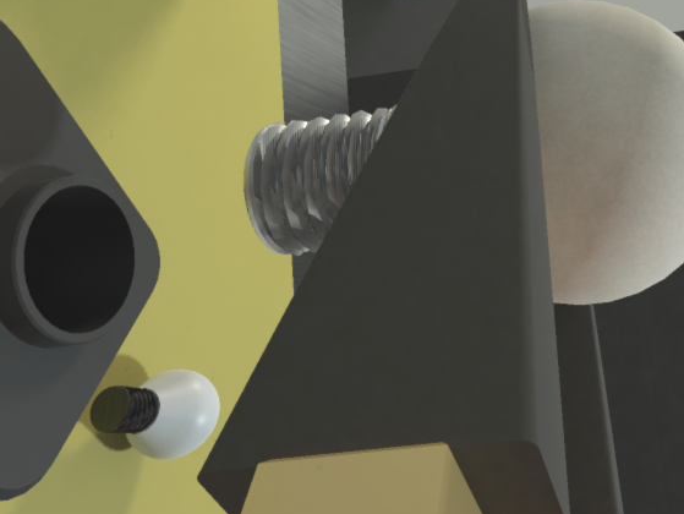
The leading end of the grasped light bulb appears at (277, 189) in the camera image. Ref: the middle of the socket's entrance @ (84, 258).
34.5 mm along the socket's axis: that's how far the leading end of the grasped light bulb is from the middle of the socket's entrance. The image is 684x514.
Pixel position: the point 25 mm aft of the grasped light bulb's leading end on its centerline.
(403, 173)

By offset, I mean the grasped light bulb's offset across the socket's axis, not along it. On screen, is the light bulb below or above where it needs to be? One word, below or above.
above

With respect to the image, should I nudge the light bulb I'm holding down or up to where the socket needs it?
down

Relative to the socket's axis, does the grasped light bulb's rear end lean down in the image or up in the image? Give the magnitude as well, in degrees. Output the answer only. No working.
0°

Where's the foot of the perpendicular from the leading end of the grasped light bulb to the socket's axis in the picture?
(261, 235)

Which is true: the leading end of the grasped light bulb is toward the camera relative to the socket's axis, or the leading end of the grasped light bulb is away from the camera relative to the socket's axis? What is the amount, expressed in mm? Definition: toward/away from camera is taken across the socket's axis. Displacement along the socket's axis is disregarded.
7.2 mm away

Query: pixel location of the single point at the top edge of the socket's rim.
(78, 185)

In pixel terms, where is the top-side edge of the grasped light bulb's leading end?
(271, 128)

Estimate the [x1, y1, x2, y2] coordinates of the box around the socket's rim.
[24, 185, 134, 333]

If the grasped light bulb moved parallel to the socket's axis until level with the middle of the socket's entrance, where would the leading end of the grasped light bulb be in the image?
(108, 211)

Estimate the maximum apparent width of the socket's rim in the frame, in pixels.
148

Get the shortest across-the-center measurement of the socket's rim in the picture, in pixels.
111

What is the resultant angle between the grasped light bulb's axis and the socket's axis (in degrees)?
0
